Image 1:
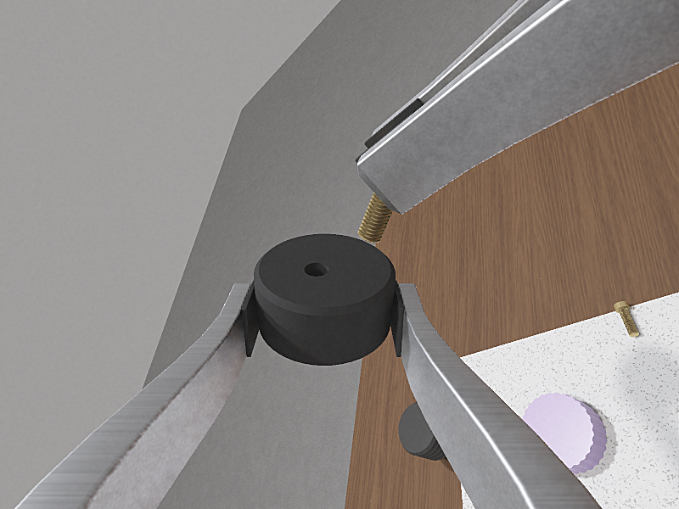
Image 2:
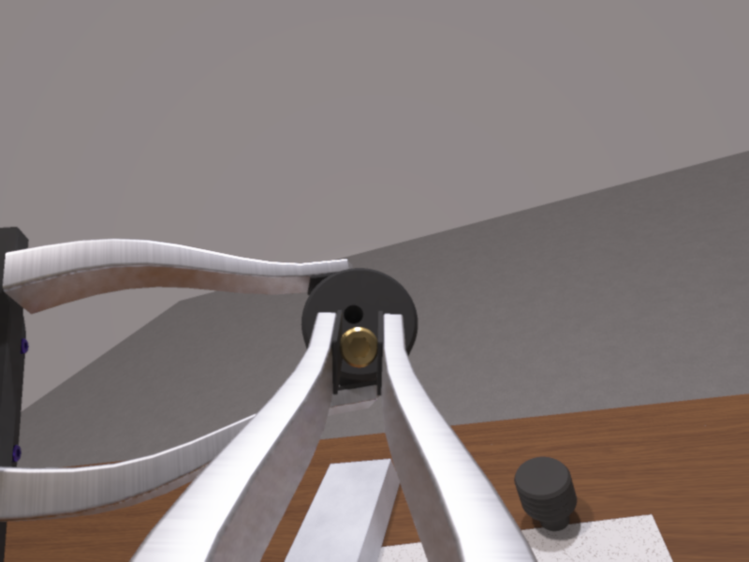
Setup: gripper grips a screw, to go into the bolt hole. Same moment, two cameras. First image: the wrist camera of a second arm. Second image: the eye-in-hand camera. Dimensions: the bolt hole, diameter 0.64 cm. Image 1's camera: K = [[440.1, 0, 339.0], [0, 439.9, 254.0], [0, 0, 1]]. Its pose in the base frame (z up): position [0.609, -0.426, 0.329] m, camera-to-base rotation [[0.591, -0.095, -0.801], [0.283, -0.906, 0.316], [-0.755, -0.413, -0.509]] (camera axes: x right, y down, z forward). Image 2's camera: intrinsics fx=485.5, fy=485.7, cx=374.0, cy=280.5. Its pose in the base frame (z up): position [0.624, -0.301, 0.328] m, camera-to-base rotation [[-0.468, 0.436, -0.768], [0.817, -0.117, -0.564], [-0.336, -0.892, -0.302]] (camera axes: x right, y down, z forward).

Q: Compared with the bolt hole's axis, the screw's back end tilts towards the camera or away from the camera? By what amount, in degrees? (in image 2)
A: Towards, 16°

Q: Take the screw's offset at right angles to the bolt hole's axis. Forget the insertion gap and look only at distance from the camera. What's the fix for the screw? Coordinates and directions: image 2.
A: Move it away from the camera.

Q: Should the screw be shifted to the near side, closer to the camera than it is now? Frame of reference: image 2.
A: No

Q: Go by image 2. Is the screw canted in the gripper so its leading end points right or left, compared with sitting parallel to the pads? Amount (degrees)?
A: Left, 6°

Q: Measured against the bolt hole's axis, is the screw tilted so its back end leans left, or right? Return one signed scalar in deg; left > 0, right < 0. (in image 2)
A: -3
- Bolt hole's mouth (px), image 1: [316, 269]
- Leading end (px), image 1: [368, 236]
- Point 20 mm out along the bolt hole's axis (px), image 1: [315, 198]
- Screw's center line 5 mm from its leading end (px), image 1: [376, 218]
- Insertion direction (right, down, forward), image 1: [-0.02, 0.85, 0.53]
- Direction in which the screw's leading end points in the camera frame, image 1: [-0.31, 0.80, 0.51]
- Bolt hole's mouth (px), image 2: [353, 314]
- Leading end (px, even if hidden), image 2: [353, 345]
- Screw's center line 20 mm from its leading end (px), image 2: [358, 347]
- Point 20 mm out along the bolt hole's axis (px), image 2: [354, 291]
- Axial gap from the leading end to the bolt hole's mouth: 11.6 mm
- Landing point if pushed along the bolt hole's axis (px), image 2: [353, 354]
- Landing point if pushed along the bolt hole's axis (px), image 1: [366, 276]
